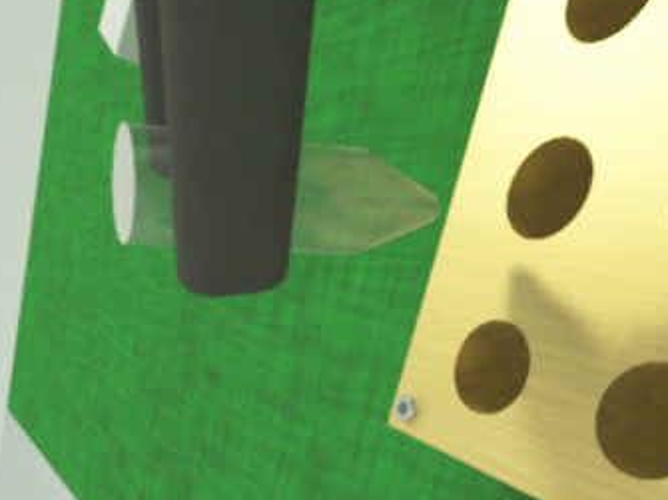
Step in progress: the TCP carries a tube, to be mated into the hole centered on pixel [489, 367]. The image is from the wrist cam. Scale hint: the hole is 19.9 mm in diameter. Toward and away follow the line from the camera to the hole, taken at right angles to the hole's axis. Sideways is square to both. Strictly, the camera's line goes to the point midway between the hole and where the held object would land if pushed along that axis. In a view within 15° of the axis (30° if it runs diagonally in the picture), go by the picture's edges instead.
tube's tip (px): x=432, y=208
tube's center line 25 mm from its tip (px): x=321, y=200
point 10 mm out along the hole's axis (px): x=456, y=361
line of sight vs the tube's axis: 56°
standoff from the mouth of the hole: 15.4 mm
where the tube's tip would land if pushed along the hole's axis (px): x=483, y=226
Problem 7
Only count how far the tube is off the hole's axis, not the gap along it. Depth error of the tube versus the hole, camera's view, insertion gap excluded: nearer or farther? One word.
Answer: farther
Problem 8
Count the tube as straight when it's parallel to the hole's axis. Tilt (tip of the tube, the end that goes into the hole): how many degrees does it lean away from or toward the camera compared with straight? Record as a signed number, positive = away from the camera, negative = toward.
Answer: -7°
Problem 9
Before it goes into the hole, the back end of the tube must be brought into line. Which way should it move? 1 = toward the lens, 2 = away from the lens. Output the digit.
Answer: 1
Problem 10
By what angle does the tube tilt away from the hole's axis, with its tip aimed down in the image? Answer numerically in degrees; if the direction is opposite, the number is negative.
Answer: -11
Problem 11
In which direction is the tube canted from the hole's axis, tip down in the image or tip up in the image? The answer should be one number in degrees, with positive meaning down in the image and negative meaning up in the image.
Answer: -11
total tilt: 13°
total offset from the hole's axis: 30.9 mm
